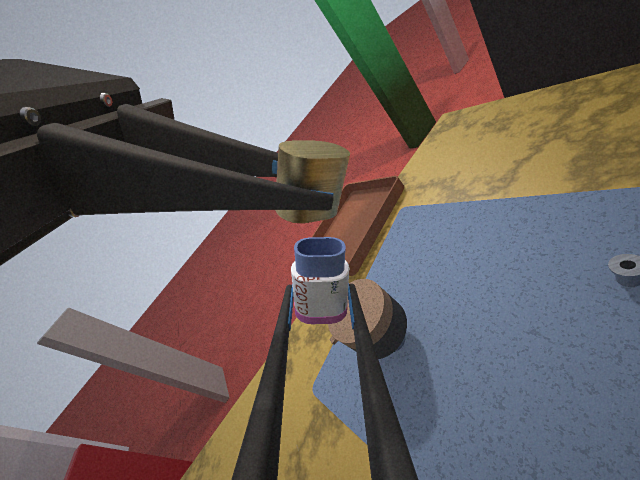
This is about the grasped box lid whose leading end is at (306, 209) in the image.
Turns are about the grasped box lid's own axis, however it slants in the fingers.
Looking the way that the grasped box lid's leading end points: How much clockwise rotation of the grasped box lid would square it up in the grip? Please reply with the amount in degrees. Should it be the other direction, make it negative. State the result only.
30
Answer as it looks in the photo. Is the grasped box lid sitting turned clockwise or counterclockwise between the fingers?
counterclockwise
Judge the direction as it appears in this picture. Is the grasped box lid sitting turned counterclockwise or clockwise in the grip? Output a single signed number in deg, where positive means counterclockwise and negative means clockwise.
30
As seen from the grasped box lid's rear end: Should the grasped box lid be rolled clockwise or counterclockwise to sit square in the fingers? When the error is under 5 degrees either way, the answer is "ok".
clockwise
